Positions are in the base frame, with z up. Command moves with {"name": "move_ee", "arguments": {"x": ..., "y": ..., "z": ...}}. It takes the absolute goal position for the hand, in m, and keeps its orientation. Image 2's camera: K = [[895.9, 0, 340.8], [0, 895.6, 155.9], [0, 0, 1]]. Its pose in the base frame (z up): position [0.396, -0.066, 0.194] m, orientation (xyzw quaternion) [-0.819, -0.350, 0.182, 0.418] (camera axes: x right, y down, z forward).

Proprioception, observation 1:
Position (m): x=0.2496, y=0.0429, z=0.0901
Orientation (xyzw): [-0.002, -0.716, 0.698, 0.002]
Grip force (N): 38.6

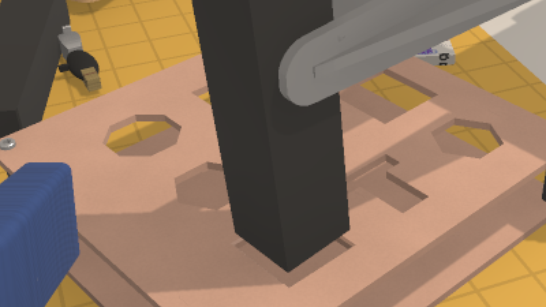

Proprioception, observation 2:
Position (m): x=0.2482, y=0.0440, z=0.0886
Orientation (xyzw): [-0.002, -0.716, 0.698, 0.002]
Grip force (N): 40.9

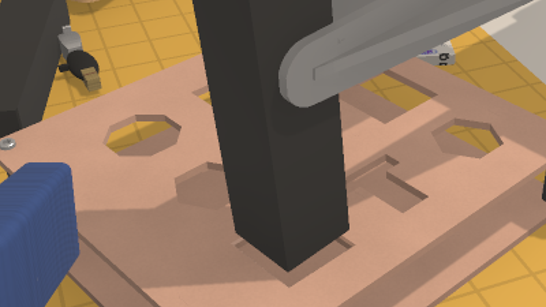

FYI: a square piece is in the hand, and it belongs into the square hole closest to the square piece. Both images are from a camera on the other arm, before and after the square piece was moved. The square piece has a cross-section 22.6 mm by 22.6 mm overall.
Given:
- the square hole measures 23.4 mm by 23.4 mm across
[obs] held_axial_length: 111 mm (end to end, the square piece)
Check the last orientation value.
[-0.002, -0.716, 0.698, 0.002]
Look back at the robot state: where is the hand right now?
x=0.2482, y=0.0440, z=0.0886
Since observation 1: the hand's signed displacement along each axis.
x=-0.0014, y=0.0011, z=-0.0015
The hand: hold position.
{"name": "move_ee", "arguments": {"x": 0.2482, "y": 0.0440, "z": 0.0886}}
